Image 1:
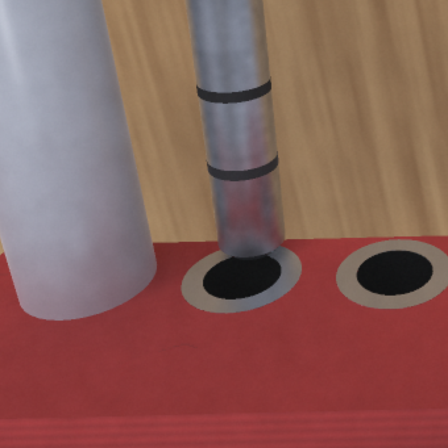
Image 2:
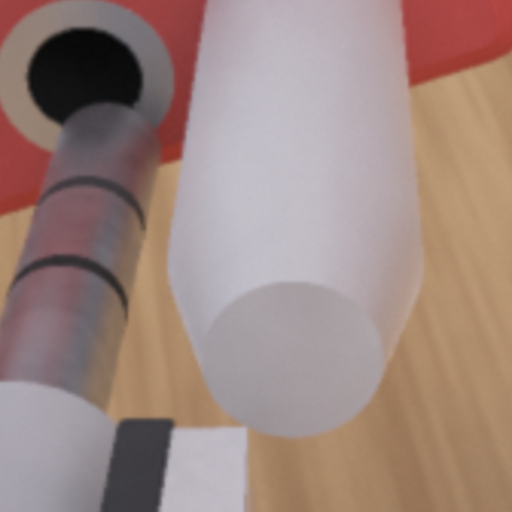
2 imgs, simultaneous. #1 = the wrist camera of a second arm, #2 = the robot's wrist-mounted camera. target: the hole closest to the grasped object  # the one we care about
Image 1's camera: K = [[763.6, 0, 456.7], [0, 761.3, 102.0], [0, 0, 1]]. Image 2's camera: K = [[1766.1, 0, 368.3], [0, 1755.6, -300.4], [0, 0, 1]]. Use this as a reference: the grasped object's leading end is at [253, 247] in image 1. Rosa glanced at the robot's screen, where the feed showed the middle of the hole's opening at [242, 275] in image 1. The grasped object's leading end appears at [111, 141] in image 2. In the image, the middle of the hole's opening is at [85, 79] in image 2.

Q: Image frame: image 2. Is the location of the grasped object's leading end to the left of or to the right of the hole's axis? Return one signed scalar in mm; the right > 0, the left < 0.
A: +2.5
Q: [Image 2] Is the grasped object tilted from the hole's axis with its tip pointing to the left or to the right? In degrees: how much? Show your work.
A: Tip at [111, 141]
20 mm back along its center line: [55, 349]
If it were straight, that would be at [63, 343]
The difference has a component of 6.1 px to the left
At about 19.98 px/mm, that's 6.1 / 19.98 = 0.3 mm
Its tail end leans asin(0.3 / 20) = 1° that way, so its tip points to the right
=> right, 1°
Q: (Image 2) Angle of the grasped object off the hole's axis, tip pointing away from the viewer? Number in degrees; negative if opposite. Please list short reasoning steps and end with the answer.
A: If it were straight, the grasped object would be seen about 30° from end-on
It's seen about 32° from end-on
Its tail end leans 32 - 30 = 2° away from the viewer, so its tip points toward the viewer
=> -2
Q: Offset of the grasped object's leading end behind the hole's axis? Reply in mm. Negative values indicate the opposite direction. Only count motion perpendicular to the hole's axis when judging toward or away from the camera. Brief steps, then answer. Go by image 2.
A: Image 2: tip at [111, 141], hole at [85, 79]
Image 1: tip at [253, 247], hole at [242, 275]
Let g be the gap along the axis, d the offset away from image 2's camera, and s the offset to the right in image 2
s ≈ 2.5 mm
In image 2 it looks 3.2 mm out along the axis: 0.48 g + 0.88 d - 0.02 s = 3.2
In image 1 it looks 2.5 mm out along the axis: 0.83 g + 0.34 d + 0.44 s = 2.5
Solving: g = 0.2 mm, d = 3.6 mm
=> +3.6
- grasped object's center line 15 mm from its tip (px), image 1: [236, 105]
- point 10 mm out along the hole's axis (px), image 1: [227, 180]
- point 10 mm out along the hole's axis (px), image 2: [60, 164]
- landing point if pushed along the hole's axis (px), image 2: [111, 140]
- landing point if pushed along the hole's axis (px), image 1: [253, 249]
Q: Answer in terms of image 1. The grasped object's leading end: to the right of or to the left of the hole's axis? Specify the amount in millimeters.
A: right, 1.3 mm
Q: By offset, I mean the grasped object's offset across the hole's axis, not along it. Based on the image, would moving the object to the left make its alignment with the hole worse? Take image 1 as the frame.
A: No
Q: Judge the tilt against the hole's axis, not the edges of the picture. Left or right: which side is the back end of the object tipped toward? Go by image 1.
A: Right
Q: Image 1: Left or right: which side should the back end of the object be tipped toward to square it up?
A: Left
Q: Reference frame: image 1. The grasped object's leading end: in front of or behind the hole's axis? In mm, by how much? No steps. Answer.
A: behind, 4.2 mm
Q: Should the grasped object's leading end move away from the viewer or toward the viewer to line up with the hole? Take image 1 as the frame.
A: toward
